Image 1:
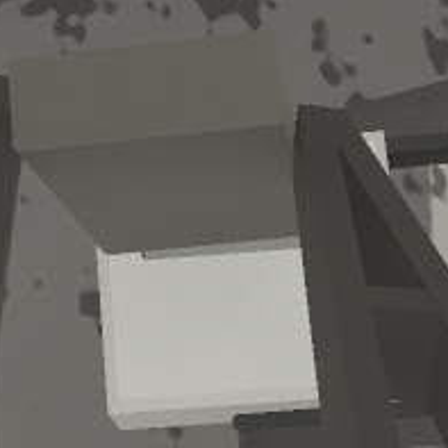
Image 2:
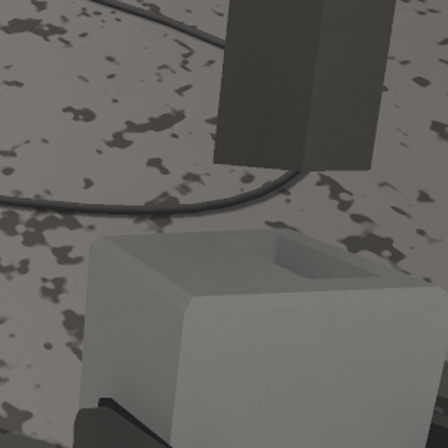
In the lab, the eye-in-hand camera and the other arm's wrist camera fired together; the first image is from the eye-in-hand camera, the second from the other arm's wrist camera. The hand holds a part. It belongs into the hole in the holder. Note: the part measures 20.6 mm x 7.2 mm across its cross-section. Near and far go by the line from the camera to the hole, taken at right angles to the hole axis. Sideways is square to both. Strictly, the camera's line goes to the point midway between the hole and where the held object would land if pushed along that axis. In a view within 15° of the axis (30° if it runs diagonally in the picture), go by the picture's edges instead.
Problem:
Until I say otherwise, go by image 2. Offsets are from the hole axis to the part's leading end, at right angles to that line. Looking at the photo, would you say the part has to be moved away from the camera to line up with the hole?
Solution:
No
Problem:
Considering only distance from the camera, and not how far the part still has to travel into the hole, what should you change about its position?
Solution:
Move it closer to the camera
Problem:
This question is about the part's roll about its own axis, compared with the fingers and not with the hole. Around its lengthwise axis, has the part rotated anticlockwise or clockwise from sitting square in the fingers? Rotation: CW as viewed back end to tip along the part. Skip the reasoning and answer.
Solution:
Anticlockwise
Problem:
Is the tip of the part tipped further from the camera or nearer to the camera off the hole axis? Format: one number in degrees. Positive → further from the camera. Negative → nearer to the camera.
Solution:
-5
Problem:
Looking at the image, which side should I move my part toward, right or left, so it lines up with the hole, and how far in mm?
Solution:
Right, 2.1 mm
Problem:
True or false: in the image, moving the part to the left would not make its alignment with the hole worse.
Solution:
False
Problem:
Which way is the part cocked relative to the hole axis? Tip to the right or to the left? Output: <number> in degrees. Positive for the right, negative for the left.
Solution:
1
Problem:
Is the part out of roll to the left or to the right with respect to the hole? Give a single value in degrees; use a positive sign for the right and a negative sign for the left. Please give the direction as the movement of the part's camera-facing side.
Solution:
1
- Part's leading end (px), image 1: [203, 208]
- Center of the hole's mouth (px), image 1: [238, 216]
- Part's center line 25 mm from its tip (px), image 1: [178, 158]
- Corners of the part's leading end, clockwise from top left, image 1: [97, 182], [303, 161], [312, 234], [103, 255]
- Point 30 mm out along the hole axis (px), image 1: [243, 165]
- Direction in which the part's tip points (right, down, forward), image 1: [0.16, 0.38, 0.91]
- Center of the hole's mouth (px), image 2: [291, 254]
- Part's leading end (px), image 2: [283, 166]
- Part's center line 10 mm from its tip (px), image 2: [295, 74]
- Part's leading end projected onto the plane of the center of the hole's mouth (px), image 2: [271, 247]
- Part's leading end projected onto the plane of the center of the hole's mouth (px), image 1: [203, 222]
